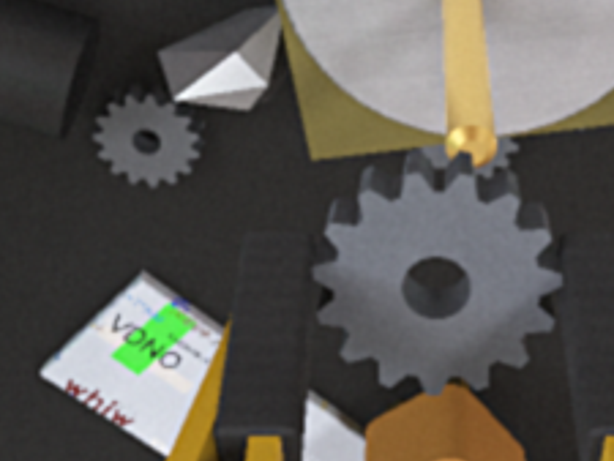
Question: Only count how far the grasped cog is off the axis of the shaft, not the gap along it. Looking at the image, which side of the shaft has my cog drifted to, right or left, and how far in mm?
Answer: Left, 5 mm

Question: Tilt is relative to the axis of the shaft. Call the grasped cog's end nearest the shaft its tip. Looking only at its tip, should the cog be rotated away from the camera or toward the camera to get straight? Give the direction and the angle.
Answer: Toward the camera, 10.4°

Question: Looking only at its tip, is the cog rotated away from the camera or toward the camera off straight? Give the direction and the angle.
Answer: Away from the camera, 10.4°

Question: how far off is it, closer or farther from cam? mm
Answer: closer, 8 mm
